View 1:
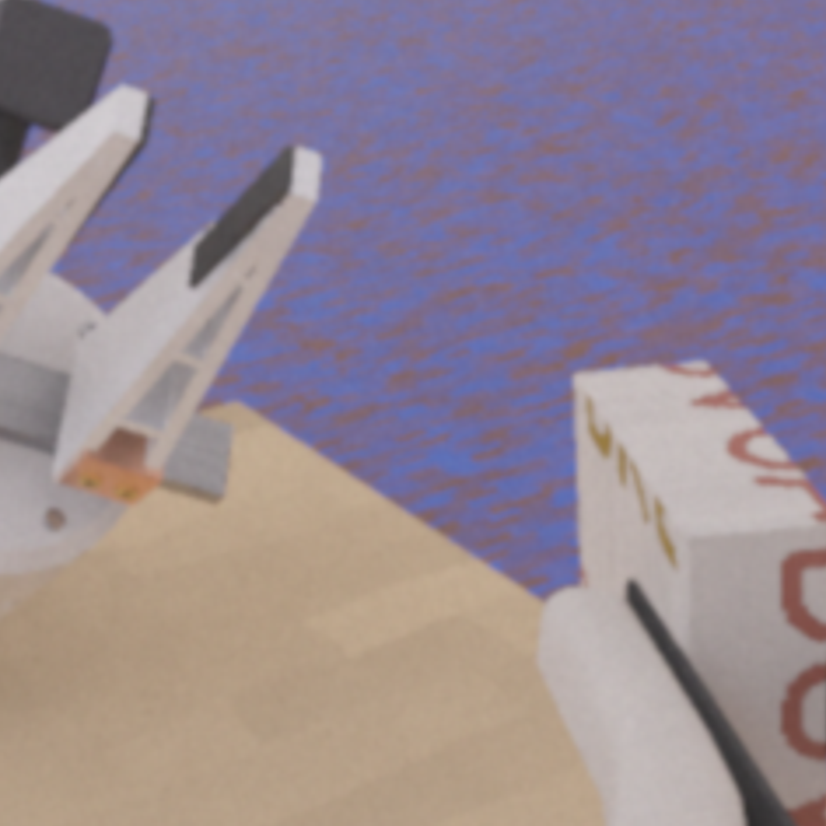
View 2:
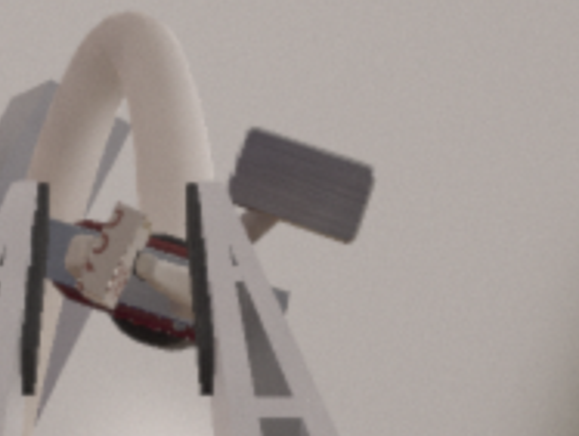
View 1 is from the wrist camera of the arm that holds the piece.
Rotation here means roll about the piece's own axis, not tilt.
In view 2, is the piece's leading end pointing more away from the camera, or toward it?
toward
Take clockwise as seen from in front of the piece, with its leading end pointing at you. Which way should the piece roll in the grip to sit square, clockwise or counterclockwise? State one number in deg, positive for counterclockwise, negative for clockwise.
+9
